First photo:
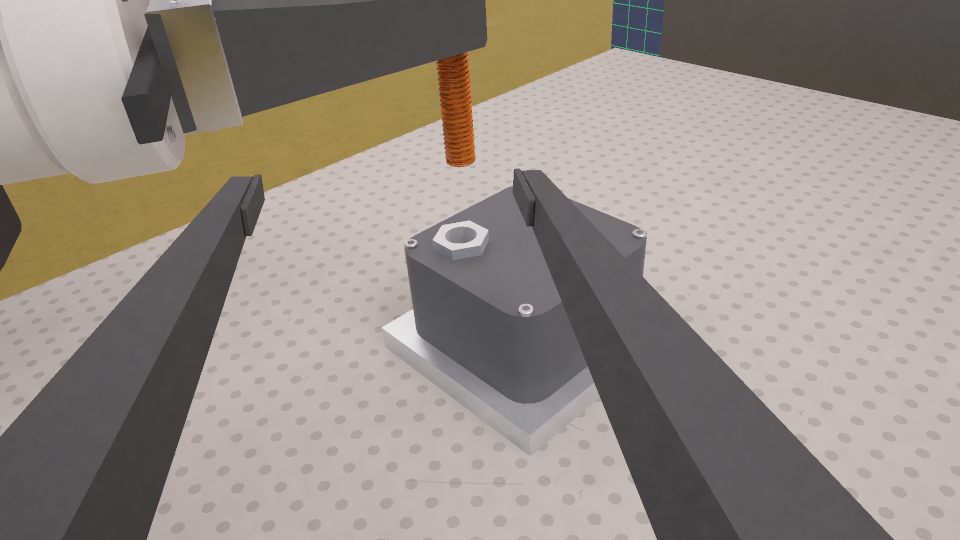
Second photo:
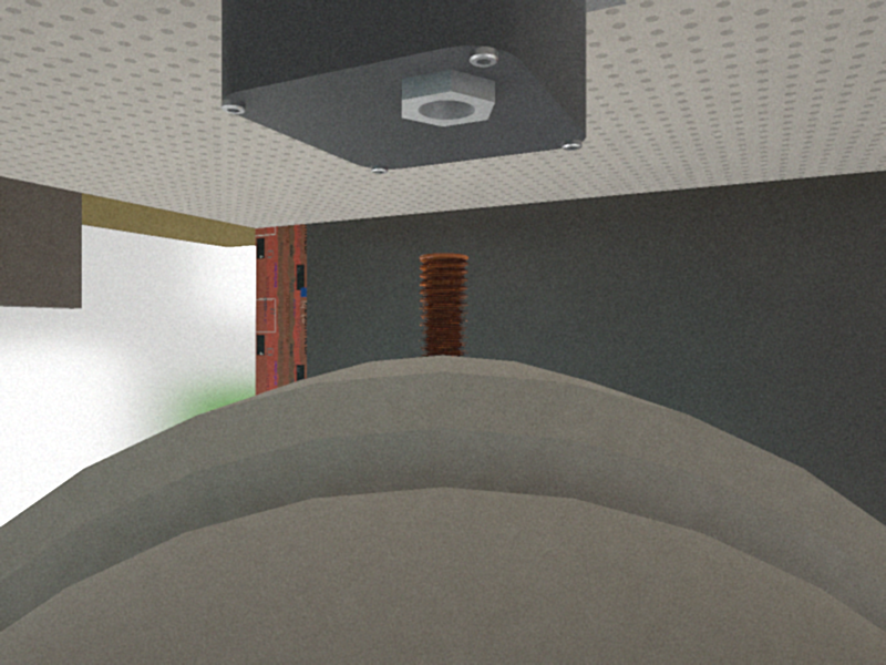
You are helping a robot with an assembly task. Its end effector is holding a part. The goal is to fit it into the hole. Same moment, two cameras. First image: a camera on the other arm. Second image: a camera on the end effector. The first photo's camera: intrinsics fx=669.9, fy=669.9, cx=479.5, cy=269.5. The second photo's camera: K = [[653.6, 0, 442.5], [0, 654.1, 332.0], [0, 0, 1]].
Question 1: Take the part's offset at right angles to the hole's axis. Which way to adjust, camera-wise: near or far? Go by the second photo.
Near.

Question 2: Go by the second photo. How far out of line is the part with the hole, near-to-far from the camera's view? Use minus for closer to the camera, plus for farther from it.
+2.4 mm

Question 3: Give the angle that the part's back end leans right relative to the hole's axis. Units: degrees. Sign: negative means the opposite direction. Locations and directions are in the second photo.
-0.2
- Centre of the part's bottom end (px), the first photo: (460, 160)
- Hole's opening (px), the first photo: (460, 235)
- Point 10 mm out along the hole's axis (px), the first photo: (459, 214)
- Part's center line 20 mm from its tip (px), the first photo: (456, 112)
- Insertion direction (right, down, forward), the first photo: [0.06, 0.82, 0.57]
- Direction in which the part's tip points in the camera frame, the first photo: [0.06, 0.82, 0.57]
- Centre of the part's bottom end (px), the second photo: (443, 256)
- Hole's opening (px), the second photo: (446, 110)
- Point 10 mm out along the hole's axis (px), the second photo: (446, 153)
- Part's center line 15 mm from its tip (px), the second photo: (443, 319)
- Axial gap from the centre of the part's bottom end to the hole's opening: 33.8 mm
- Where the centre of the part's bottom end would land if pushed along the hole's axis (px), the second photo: (443, 113)
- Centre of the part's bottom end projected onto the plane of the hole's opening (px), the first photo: (466, 234)

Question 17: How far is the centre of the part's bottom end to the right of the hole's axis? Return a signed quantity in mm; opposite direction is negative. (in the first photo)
2.5

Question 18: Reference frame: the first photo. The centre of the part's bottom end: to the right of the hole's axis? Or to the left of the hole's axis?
Right
